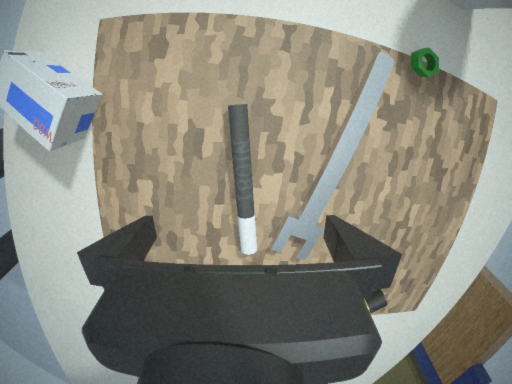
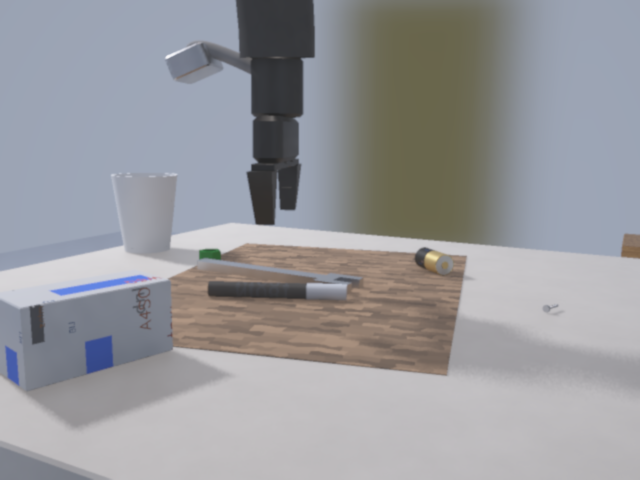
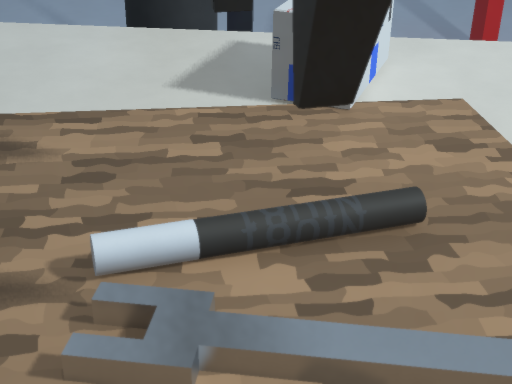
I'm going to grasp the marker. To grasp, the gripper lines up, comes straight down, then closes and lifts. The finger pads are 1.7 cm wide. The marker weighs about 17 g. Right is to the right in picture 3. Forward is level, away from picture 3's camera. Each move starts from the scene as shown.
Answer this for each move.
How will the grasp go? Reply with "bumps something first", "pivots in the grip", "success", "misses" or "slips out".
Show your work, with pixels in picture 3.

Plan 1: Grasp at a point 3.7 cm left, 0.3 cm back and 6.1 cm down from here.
Open fingertips: (152, 143) and (199, 273)
Their height above the table: 2.3 cm
Way in: clear.
Between the pads: nothing. They close 0.6 cm short of it.
Answer: misses

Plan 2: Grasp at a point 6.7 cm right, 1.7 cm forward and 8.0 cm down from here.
Open fingertips: (368, 165) and (483, 290)
Their height above the table: 0.4 cm
Way in: clear.
The fingers overlap it by 1.3 cm from their tips.
Width at the pads: 1.5 cm
Once gripped, the pads press on it head-on.
Weight: about 17 g
Center of mass: (265, 228), 6.7 cm horizontally from the middle of where it's gripped
The pads can hold that.
Answer: success
